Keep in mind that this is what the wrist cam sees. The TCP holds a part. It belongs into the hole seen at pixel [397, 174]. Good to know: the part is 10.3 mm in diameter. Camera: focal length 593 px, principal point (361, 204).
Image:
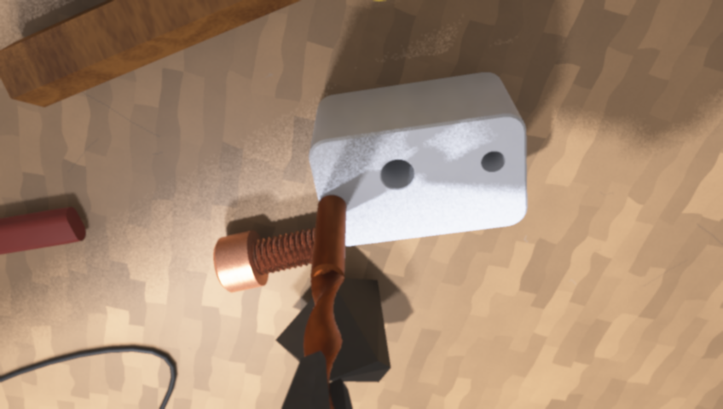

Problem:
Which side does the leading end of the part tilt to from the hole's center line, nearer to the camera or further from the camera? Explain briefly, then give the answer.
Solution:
Leading end at (332, 205)
50 mm back along its center line: (325, 306)
If it were straight, that would be at (323, 298)
The difference has a component of 7.6 px further from the camera
At about 2.66 px/mm, that's 7.6 / 2.66 = 2.9 mm
Its rear end leans asin(2.9 / 50) = 3° that way, so its leading end points nearer to the camera
So: nearer
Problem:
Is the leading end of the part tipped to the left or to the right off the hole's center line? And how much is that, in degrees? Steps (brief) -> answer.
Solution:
Leading end at (332, 205)
50 mm back along its center line: (325, 306)
If it were straight, that would be at (323, 298)
The difference has a component of 1.4 px to the right
At about 3.51 px/mm, that's 1.4 / 3.51 = 0.4 mm
Its rear end leans asin(0.4 / 50) = 0° that way
So: 0°
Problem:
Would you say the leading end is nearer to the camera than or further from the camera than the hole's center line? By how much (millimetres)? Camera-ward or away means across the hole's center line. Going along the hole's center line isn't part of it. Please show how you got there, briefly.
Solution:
Leading end at (332, 205), hole at (397, 174)
Gap along the axis ≈ 0.4 mm
Pushed straight in, it lands at (332, 204)
Its miss has a component of 30.1 px further from the camera
Scale that way ≈ 2.46 px/mm
Offset = 30.1 / 2.46 = 12.2 mm
So: further, 12.2 mm
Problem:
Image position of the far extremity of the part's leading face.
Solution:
(332, 214)
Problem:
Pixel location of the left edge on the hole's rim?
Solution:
(380, 174)
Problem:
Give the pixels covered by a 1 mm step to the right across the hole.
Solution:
2.9
